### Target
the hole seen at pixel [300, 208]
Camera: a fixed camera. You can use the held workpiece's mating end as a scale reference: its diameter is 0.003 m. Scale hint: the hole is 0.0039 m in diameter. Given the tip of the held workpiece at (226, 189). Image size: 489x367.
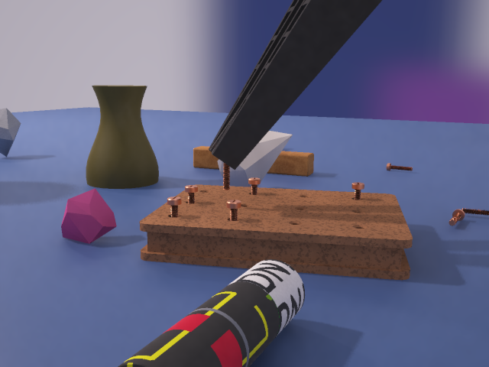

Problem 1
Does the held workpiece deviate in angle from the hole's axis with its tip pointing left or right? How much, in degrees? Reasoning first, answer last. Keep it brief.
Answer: Tip at (226, 189)
10 mm back along its center line: (226, 166)
If it were straight, that would be at (226, 166)
The difference has a component of 0.0 px left
At about 2.35 px/mm, that's 0.0 / 2.35 = 0.0 mm
Its upper end leans asin(0.0 / 10) = 0° that way
Answer: 0 degrees
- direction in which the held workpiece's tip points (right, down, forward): [-0.01, 0.98, 0.20]
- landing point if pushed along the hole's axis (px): (226, 207)
